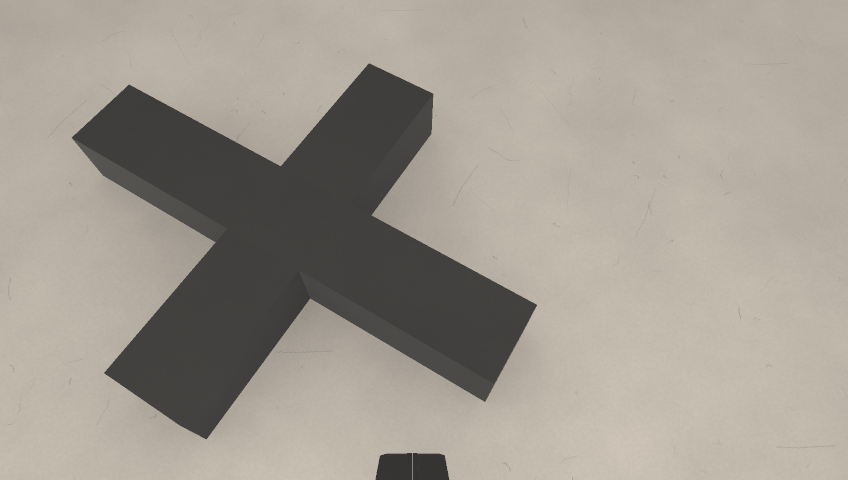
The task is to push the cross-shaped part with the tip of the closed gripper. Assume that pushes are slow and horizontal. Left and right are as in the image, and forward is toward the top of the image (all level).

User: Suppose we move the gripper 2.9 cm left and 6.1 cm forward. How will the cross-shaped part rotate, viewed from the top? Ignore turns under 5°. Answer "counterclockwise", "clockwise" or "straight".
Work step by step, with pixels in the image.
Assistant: The push goes from (412, 458) to (318, 250).
In the image, it goes mostly up.
The center of mass is at (295, 233). Projected to the push's height, it's at (292, 225).
The push's line passes right of the center of mass.
Pushing up, right of the center of mass, turns it counterclockwise.
Answer: counterclockwise

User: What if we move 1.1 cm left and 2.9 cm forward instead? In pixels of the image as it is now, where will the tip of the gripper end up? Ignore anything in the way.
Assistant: (374, 350)
